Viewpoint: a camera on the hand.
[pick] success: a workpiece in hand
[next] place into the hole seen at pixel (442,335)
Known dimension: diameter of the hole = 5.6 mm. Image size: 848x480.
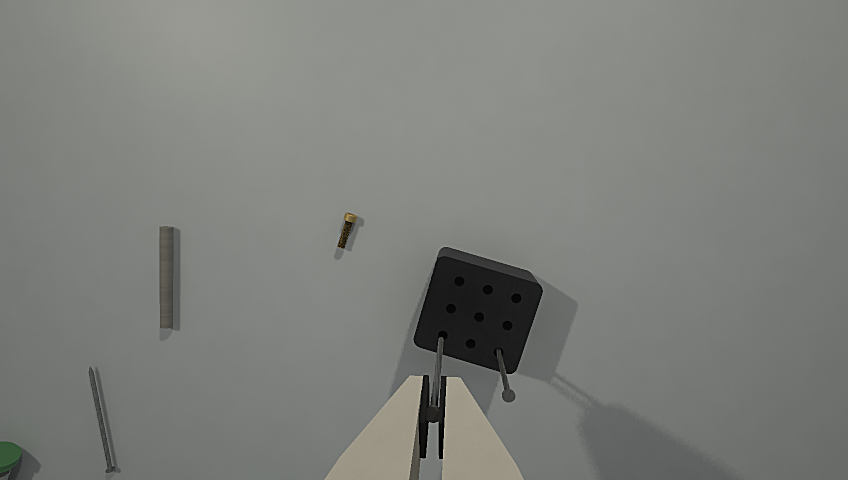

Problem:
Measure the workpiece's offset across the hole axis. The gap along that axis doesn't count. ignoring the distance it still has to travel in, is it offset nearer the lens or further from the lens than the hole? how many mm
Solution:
nearer the lens, 5.9 mm
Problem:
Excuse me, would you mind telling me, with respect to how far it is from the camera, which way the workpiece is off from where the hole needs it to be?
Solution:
Too near the camera
